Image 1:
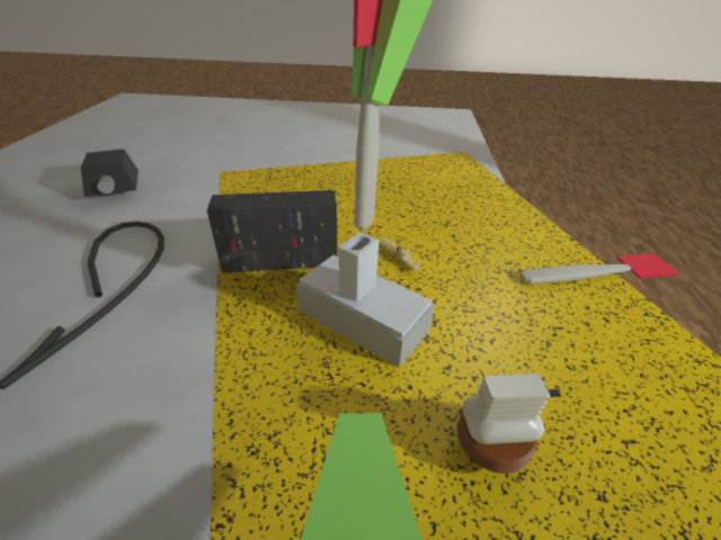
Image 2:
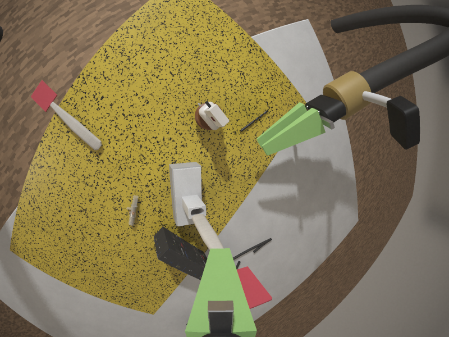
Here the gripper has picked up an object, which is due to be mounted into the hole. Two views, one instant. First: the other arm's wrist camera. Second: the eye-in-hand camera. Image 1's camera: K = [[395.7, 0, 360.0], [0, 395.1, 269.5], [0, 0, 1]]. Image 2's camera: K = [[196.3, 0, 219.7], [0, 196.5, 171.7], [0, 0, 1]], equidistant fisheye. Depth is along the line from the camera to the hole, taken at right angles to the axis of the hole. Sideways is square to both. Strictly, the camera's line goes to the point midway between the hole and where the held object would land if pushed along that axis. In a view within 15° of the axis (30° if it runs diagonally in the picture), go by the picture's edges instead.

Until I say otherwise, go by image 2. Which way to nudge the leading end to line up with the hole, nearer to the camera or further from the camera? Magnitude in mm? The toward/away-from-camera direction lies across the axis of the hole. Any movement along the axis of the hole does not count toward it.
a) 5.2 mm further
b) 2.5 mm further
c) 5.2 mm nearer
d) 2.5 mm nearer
b

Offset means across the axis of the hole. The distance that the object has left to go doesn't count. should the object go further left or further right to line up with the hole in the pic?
further right

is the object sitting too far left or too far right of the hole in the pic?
too far left
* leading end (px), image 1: (363, 227)
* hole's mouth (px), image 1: (359, 243)
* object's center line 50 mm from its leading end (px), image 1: (367, 152)
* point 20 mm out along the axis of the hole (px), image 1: (359, 217)
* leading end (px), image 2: (197, 216)
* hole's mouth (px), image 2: (197, 212)
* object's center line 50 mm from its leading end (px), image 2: (210, 237)
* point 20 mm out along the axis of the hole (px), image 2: (202, 219)
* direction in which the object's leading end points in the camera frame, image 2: [-0.36, -0.26, 0.90]
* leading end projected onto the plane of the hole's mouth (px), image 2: (194, 212)
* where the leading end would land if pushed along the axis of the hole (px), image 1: (363, 241)
